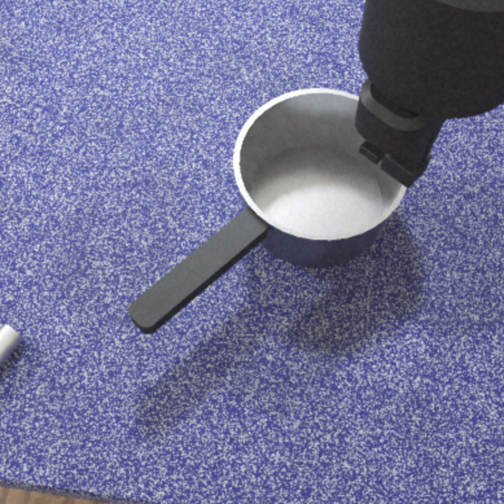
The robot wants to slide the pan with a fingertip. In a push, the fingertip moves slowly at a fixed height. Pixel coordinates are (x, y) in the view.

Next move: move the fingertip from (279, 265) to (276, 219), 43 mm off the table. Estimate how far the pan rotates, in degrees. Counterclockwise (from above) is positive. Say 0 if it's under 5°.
-14
